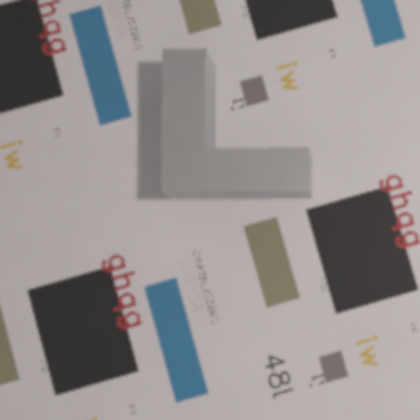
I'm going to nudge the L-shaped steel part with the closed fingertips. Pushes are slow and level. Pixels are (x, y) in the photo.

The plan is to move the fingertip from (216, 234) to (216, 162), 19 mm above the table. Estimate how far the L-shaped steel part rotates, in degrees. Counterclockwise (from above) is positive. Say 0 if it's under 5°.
0
